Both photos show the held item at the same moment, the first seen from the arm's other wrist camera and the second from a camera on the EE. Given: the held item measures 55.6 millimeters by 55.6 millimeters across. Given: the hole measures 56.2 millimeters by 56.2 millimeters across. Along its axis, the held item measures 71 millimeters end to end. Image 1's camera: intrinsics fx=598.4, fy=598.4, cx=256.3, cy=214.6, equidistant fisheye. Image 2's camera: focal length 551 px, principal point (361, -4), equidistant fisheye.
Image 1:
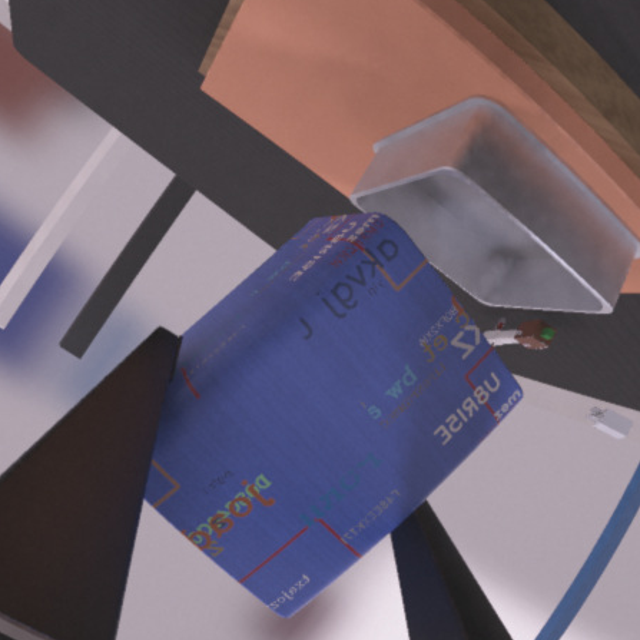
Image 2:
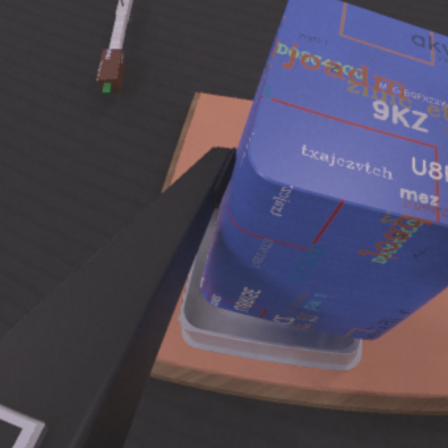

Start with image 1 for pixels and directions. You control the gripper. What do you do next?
Tilt the held item's back end 14.5 degrees right and 3.4 degrees away from the camera, pivoting on its leading end. Move the held item 7.7 mm right and 4.0 mm away from the camera. Then push it straight in.
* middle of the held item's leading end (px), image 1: (410, 301)
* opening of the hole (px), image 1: (472, 251)
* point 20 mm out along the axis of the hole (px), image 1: (435, 318)
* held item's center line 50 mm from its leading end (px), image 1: (258, 442)
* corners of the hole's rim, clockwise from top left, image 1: (349, 200), (452, 169), (612, 312), (483, 304)
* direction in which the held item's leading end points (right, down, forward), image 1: [0.74, -0.65, 0.17]
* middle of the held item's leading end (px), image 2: (305, 243)
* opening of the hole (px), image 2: (279, 263)
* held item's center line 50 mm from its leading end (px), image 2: (363, 156)
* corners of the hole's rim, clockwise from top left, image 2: (215, 181), (368, 203), (356, 352), (179, 324)
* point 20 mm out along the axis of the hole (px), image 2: (277, 239)
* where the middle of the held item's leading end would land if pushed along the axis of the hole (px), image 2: (304, 267)
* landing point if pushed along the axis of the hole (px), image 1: (449, 232)

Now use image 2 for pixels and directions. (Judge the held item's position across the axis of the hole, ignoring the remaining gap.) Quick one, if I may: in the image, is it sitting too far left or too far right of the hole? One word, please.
right

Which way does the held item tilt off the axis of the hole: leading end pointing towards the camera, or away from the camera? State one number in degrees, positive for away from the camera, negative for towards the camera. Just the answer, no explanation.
-1.4

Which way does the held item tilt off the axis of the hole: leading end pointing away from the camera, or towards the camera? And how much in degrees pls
towards, 1.4 degrees
